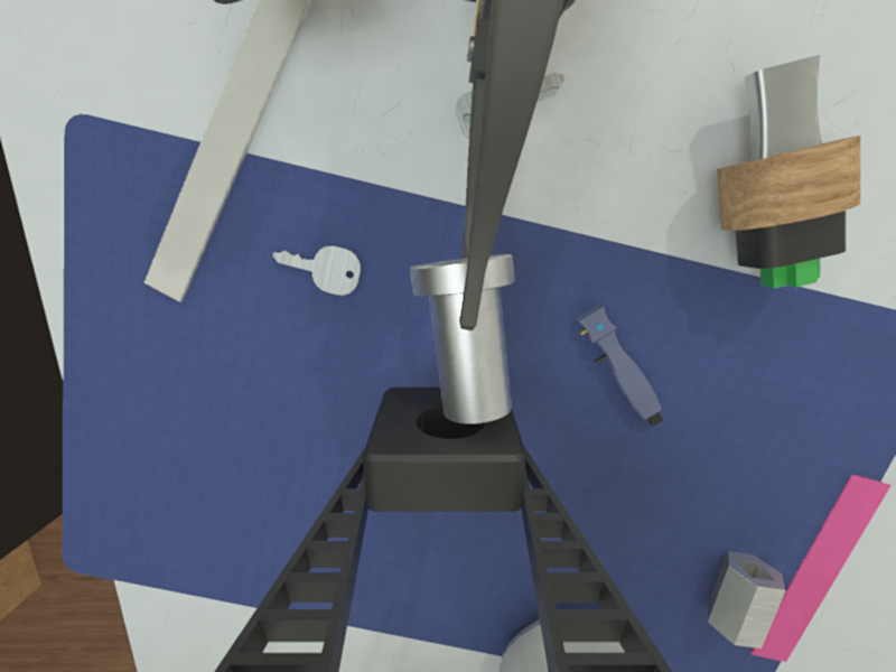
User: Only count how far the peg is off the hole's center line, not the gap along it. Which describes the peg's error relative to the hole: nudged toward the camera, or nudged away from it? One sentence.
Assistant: It's nudged away from the camera.
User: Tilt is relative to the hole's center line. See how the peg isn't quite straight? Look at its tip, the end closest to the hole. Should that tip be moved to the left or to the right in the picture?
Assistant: Left
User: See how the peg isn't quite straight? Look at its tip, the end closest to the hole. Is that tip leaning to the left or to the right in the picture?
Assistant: Right
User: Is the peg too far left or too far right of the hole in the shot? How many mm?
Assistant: Right, 9.7 mm
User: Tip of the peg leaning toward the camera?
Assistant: Yes
